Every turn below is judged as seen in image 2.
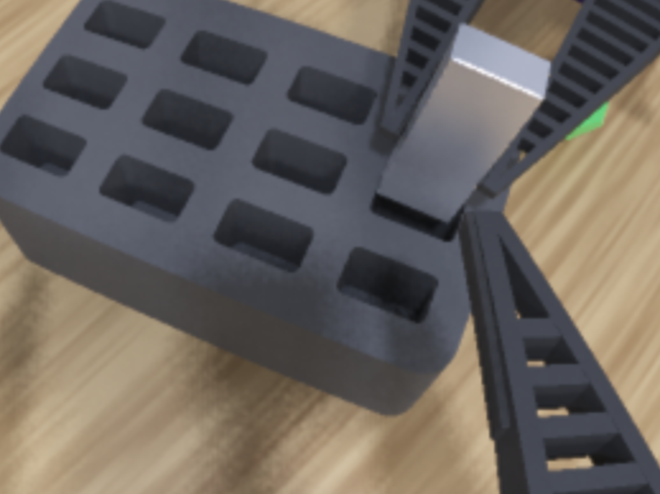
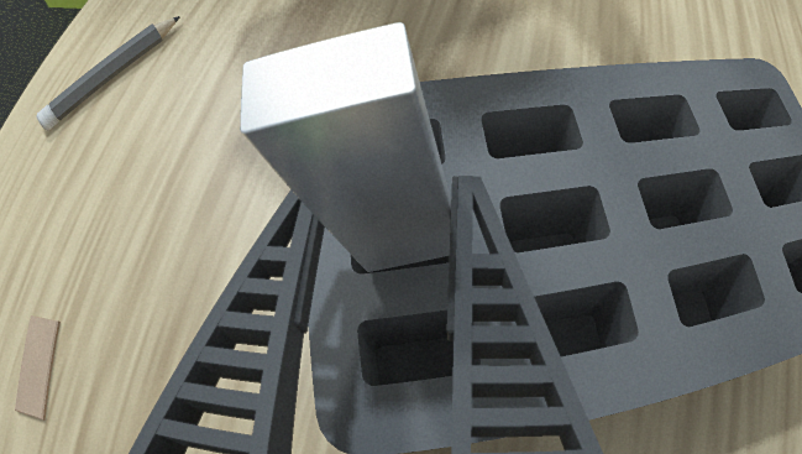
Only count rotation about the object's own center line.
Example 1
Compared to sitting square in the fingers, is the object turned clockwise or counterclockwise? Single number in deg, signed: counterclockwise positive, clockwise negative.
12
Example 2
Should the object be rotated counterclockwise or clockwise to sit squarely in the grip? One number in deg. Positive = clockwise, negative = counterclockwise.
12
